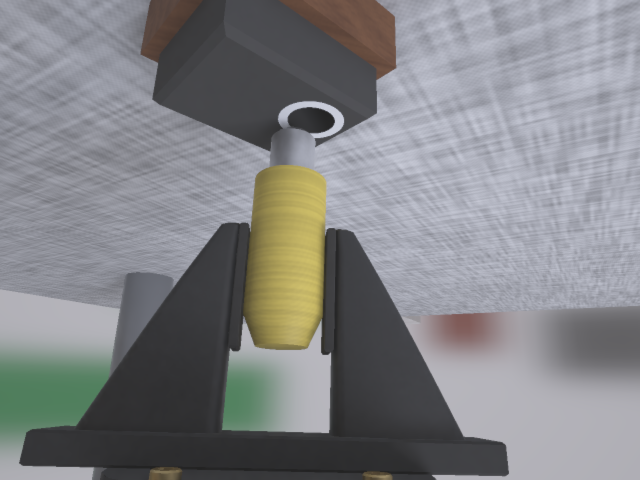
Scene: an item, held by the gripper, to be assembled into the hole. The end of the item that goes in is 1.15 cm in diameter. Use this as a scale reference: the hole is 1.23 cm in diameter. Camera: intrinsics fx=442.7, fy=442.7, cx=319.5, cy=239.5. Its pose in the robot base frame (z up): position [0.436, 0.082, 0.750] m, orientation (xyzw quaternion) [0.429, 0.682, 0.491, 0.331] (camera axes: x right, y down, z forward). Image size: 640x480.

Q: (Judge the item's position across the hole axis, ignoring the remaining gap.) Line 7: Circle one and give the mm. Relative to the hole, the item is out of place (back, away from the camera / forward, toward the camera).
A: Back, away from the camera, 3.9 mm
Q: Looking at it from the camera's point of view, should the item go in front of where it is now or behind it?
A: front
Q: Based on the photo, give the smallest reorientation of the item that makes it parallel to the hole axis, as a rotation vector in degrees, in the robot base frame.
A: [-1, 3, 0]
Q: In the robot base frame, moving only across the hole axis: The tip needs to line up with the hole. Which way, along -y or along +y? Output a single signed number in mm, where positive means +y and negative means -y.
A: +2.7
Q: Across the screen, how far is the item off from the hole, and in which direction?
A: 4.3 mm to the left
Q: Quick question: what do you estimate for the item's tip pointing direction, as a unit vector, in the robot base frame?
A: [0.05, 0.02, -1.00]
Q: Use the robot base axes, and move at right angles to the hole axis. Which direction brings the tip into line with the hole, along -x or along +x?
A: -x
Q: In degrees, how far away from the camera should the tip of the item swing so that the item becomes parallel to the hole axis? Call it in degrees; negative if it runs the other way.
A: -3
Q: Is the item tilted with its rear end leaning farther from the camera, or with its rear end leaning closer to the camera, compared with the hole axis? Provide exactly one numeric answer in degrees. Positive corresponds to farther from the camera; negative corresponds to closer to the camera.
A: -3
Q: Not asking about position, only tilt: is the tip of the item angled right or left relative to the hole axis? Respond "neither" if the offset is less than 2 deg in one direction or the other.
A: neither
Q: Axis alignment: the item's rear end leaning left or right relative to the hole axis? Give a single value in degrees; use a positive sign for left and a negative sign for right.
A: 0
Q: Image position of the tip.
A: x=293, y=135
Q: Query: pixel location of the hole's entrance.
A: x=311, y=120
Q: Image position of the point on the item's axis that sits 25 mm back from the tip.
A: x=288, y=223
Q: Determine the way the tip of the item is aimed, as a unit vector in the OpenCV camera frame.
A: [0.03, -0.94, 0.35]
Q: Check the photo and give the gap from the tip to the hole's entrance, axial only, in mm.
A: 2.3
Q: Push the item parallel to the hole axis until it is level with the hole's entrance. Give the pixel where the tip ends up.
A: x=294, y=128
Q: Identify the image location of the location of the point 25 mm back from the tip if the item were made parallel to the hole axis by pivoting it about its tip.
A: x=288, y=224
